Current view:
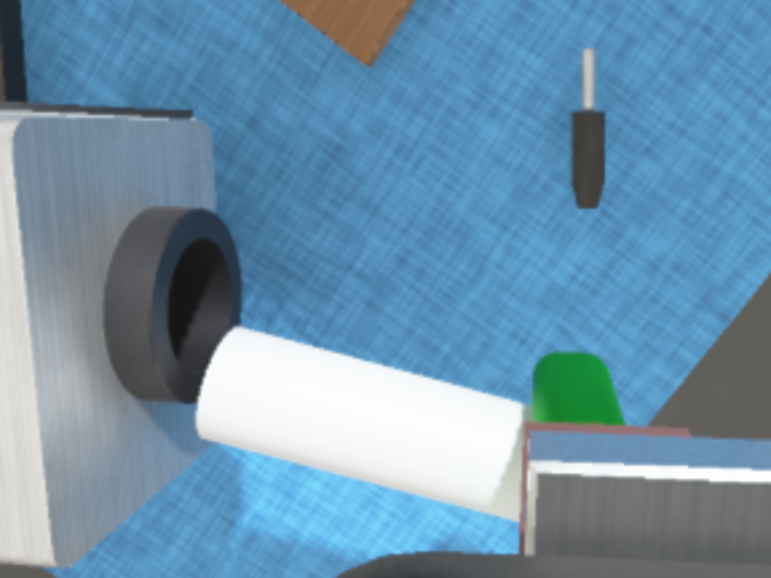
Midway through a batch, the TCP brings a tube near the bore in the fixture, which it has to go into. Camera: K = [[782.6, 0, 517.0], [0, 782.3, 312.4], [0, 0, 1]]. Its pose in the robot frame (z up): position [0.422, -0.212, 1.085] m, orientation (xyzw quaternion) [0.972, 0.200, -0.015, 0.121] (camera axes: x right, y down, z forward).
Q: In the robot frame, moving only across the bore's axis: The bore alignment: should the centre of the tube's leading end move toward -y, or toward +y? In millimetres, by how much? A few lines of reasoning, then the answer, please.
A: Move toward the bottom of the picture ≈ -15.3 mm, along [0.33, -0.90, 0.30]
Move away from the viewer ≈ -6.5 mm, along [0.10, -0.28, -0.95]
y: -15.3 × -0.9 + -6.5 × -0.28 = 15.6 mm
So: +y, 15.6 mm
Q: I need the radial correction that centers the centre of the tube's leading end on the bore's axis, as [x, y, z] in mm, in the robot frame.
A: [-5.7, 15.5, 1.6]
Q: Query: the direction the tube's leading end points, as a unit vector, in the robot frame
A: [-0.99, -0.13, 0.05]
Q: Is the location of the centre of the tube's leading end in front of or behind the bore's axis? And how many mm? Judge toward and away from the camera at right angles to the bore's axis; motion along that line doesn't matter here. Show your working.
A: Leading end at (223, 382), bore at (202, 306)
Gap along the axis ≈ 2.9 mm
Pushed straight in, it lands at (209, 381)
Its miss has a component of 14.4 px away from the viewer
Scale that way ≈ 2.23 px/mm
Offset = 14.4 / 2.23 = 6.5 mm
So: behind, 6.5 mm
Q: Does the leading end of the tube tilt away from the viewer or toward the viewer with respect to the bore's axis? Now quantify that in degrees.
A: toward, 7°
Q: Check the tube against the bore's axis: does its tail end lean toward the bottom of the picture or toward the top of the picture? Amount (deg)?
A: down, 11°
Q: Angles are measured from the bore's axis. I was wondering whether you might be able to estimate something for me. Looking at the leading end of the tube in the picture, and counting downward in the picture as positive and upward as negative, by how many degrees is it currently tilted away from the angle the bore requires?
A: -11°
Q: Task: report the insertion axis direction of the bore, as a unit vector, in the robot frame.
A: [-0.94, -0.34, 0.00]
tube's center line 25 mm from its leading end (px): (339, 413)
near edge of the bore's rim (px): (167, 300)
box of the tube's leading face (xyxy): [196, 327, 246, 438]
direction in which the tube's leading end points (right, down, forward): [-0.96, -0.27, -0.04]
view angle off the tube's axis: 74°
